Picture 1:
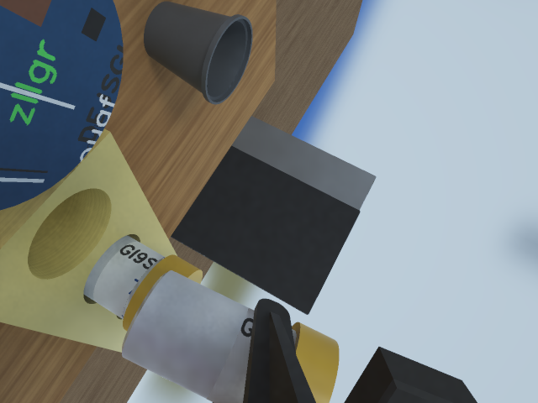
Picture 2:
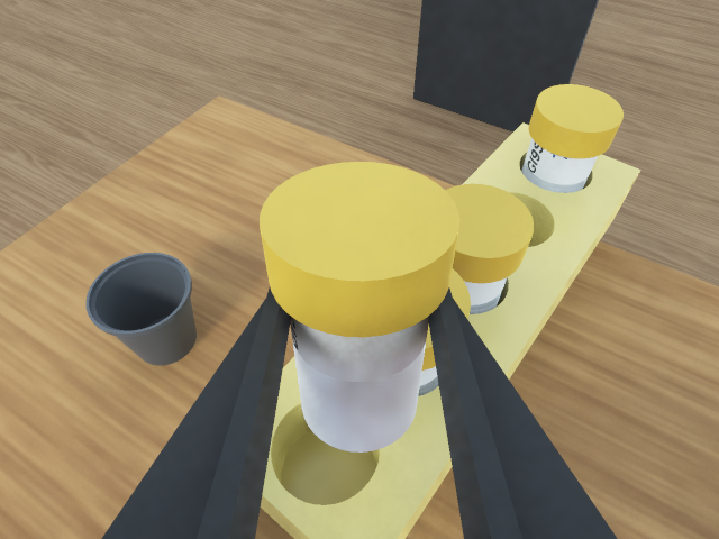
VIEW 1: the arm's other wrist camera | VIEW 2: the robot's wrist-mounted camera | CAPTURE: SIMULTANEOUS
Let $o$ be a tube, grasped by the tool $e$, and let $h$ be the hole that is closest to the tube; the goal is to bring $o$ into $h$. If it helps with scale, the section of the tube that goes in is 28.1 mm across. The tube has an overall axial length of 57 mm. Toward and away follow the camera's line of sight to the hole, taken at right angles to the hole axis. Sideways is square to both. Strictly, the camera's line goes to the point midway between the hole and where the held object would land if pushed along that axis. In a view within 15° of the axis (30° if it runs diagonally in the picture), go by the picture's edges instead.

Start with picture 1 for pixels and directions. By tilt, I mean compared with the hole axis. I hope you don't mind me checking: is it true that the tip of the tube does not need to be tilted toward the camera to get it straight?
Yes
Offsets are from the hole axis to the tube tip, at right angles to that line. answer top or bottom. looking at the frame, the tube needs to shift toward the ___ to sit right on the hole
top
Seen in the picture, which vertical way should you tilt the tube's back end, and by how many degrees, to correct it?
Down, 5°
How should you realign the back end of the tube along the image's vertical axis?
Tilt it down
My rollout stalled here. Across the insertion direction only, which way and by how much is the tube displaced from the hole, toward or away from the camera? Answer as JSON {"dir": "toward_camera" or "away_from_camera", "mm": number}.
{"dir": "away_from_camera", "mm": 5.7}
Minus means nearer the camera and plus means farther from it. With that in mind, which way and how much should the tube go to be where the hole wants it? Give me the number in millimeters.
-5.7 mm
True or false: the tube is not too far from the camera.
False
